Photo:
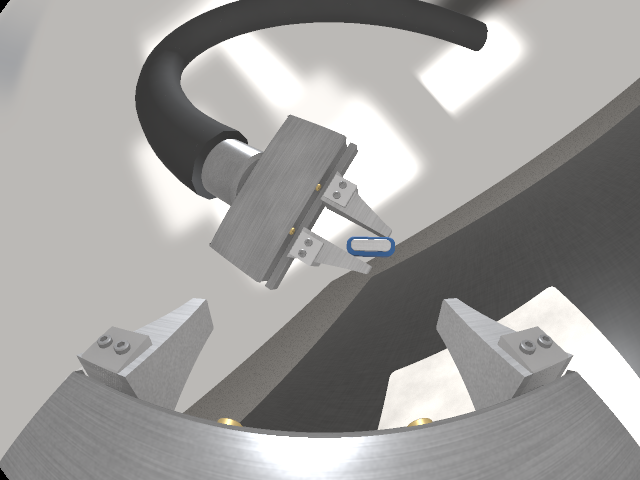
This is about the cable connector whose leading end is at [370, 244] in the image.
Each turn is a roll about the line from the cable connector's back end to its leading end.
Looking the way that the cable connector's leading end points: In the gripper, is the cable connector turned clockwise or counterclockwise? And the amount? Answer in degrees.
Clockwise, 28°

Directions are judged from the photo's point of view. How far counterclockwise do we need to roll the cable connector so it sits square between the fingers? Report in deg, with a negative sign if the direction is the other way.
-28

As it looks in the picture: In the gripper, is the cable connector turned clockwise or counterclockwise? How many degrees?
Counterclockwise, 28°
